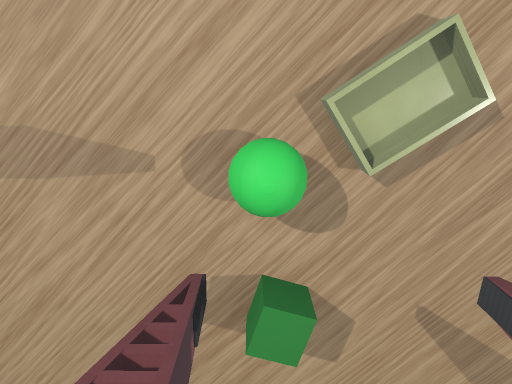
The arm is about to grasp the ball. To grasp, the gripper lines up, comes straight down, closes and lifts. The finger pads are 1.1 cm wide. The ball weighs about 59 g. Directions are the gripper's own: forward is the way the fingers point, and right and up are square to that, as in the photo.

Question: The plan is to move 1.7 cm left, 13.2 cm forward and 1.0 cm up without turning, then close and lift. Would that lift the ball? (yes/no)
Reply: yes

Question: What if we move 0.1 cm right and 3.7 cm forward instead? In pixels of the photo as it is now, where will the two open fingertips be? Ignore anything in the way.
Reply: (217, 243) and (430, 245)

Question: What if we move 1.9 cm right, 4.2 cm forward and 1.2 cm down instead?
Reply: (256, 261) and (458, 263)
